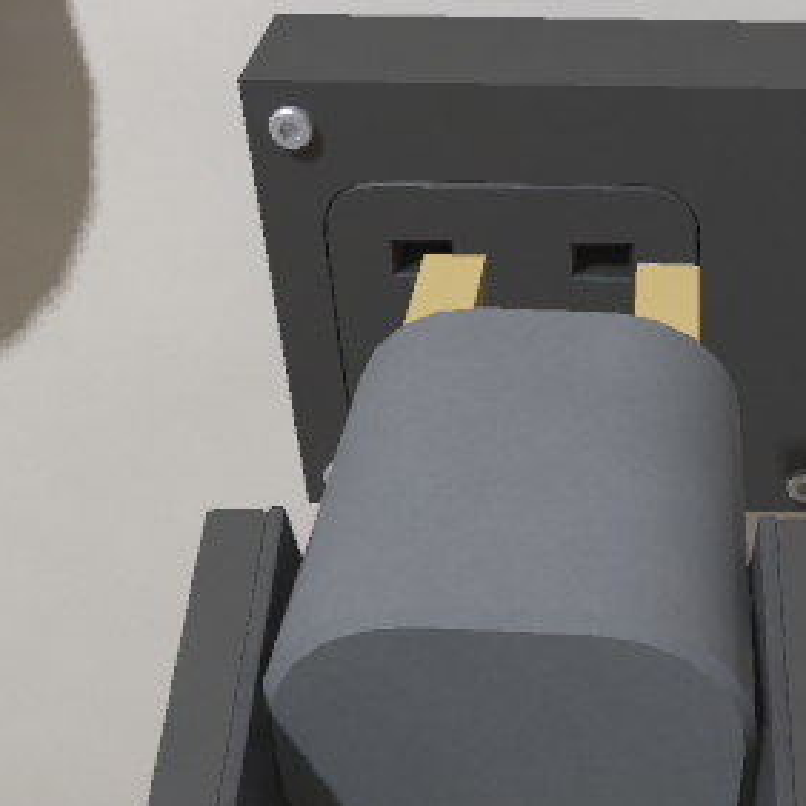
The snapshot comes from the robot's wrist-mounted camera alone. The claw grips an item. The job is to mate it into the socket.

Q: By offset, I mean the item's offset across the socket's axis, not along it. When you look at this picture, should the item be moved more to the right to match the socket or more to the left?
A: left
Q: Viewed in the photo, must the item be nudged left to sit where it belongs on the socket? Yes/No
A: Yes
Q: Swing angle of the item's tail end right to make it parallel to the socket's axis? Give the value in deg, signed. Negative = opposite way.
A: 1
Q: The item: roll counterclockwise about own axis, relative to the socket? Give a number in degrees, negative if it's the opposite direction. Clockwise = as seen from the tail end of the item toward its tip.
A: -1
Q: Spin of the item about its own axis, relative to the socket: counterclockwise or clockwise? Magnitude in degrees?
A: 1° clockwise
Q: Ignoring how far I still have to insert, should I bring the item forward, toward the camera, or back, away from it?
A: I should bring it back.
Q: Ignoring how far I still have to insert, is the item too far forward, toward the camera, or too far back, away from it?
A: It's too far forward.
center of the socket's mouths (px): [515, 325]
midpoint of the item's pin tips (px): [561, 348]
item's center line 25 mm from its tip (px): [542, 500]
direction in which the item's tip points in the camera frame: [0.04, -0.60, 0.80]
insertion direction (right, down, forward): [0.02, -0.60, 0.80]
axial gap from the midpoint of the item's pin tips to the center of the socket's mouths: 22.1 mm
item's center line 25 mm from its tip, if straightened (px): [548, 500]
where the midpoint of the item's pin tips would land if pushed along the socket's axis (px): [569, 243]
